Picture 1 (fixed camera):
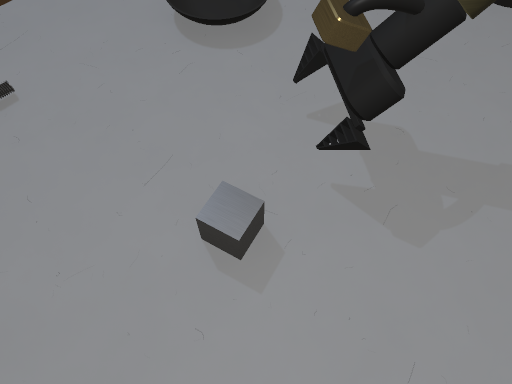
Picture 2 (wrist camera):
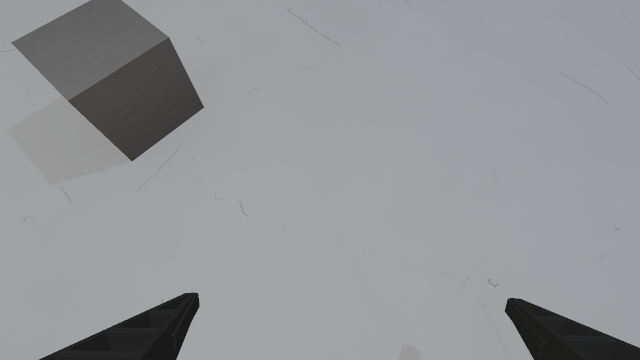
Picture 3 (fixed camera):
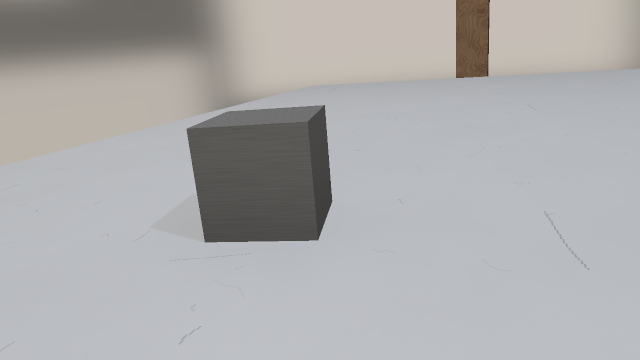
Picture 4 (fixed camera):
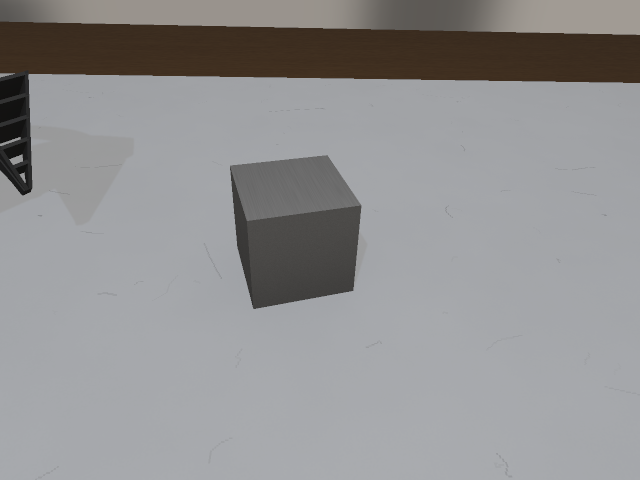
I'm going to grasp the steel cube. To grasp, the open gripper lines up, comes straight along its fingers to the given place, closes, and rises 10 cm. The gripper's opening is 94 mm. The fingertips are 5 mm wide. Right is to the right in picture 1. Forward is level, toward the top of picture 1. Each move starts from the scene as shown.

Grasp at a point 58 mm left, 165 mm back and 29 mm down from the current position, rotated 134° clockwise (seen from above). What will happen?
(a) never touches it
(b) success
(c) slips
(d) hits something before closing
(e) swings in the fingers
d

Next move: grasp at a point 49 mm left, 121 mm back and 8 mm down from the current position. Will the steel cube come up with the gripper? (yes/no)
no

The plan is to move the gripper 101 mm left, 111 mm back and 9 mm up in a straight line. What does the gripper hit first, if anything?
The steel cube
